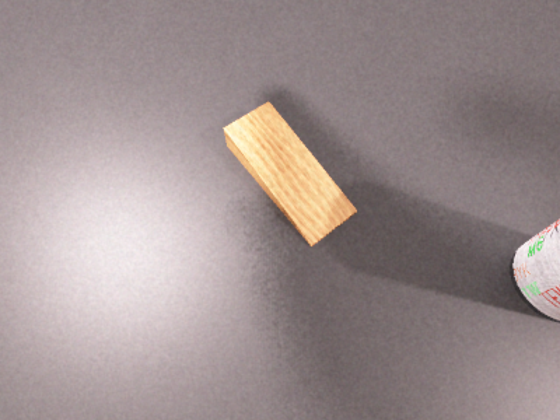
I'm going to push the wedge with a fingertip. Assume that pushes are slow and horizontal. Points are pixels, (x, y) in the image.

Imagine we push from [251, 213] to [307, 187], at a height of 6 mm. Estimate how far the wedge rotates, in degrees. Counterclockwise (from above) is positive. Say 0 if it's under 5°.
29
